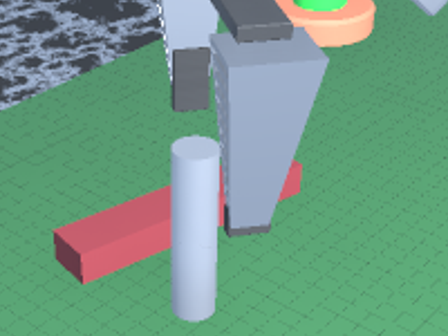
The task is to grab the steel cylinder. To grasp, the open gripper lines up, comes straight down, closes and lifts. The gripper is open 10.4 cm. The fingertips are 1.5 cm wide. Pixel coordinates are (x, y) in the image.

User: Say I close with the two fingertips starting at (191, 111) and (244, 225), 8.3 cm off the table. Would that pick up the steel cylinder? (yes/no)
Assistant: yes
